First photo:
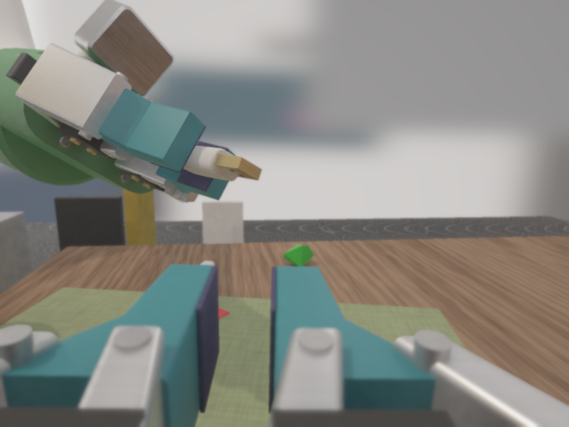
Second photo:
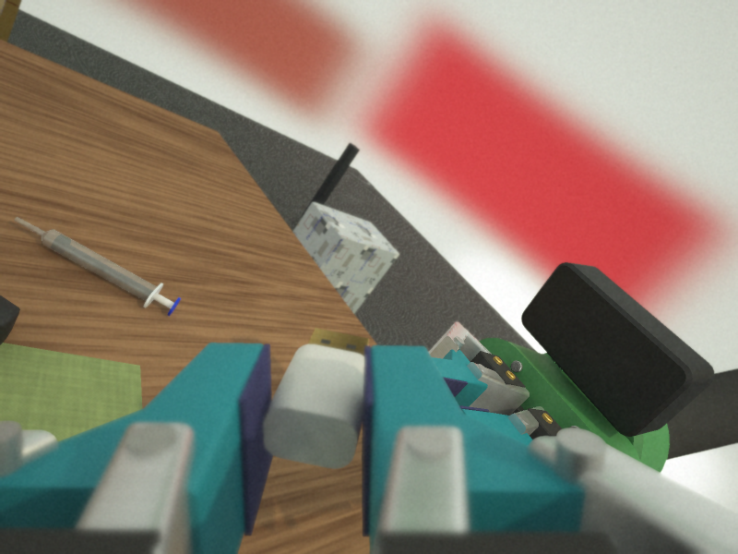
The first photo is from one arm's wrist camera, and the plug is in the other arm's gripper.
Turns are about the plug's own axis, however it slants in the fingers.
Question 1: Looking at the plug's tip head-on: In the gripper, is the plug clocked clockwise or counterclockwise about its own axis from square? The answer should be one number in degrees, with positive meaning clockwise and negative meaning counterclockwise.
-8.4

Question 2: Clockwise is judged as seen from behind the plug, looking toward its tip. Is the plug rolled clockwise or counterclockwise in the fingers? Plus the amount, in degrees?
clockwise, 8.4°

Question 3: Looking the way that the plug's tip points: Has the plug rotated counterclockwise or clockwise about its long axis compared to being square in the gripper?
clockwise
